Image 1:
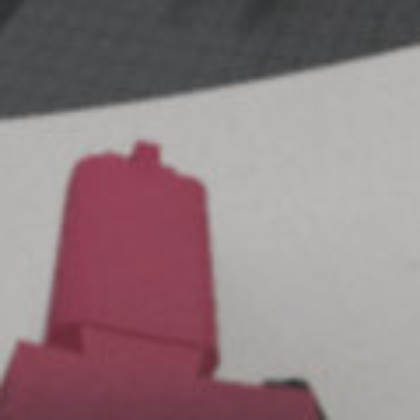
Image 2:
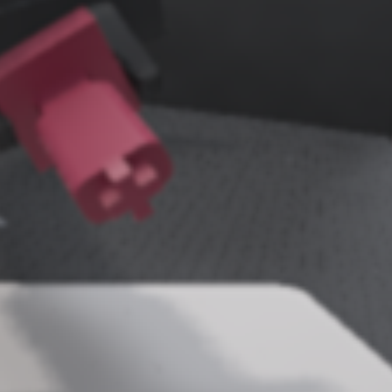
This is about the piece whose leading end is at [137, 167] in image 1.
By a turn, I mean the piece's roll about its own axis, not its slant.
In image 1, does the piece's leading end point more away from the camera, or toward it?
Away
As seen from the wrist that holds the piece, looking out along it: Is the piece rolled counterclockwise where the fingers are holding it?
No
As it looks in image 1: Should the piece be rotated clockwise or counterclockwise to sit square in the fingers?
Counterclockwise
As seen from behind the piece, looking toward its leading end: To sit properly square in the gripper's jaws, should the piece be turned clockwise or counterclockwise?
Counterclockwise
